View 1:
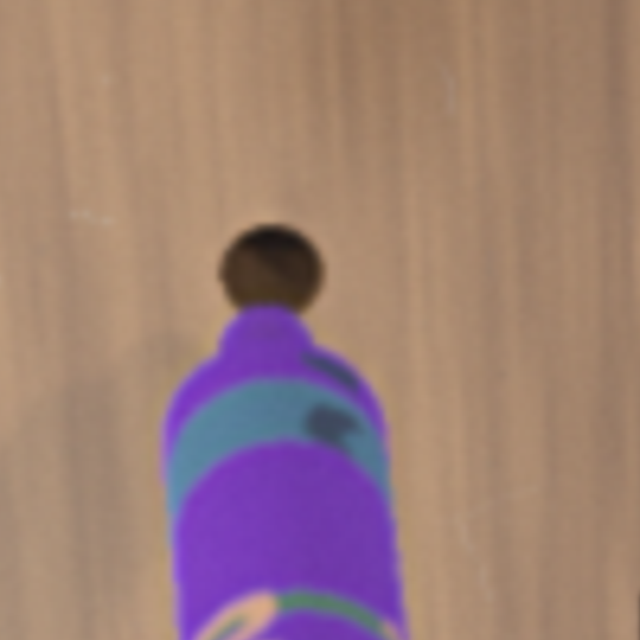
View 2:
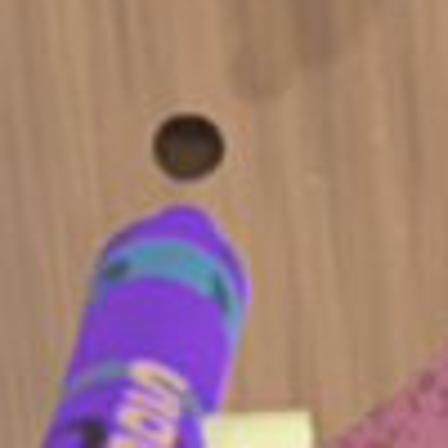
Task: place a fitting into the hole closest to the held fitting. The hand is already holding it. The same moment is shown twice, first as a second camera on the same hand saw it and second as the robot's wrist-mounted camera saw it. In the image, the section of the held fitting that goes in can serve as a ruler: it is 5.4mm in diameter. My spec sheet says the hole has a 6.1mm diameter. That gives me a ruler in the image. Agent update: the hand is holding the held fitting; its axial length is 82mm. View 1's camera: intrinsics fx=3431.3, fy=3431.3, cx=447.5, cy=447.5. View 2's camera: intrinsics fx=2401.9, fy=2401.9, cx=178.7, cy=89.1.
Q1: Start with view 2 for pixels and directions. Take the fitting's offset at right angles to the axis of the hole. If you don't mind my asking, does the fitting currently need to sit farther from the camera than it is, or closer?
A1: closer
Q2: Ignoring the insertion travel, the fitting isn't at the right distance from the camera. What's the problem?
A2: It's too far from the camera.
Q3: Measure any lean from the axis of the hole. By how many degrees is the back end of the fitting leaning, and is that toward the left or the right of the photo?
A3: 4°, toward the left.
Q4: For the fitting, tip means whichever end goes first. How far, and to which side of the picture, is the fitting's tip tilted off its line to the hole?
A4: 4° to the right
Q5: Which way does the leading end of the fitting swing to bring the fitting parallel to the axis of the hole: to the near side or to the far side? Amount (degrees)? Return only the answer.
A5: 0°
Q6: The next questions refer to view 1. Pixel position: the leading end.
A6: [265, 351]
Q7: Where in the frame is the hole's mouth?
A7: [272, 274]
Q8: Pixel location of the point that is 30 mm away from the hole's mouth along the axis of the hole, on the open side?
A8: [253, 475]
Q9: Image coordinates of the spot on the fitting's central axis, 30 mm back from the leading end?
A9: [288, 587]
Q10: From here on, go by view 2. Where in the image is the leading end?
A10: [183, 234]
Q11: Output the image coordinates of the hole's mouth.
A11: [188, 148]
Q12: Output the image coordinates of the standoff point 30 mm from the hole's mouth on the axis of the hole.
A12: [182, 259]
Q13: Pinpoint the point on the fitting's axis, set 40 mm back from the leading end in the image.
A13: [130, 431]
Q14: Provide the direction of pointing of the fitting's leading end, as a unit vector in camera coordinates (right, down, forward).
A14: [0.08, -0.25, 0.96]
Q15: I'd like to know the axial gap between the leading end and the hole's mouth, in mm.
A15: 18 mm
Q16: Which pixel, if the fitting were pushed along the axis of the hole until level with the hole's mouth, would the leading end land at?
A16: [186, 170]
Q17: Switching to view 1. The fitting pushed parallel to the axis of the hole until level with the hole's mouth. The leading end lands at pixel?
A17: [276, 242]
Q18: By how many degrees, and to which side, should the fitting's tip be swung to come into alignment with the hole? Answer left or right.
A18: 4 degrees, right
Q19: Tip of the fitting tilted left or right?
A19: Left
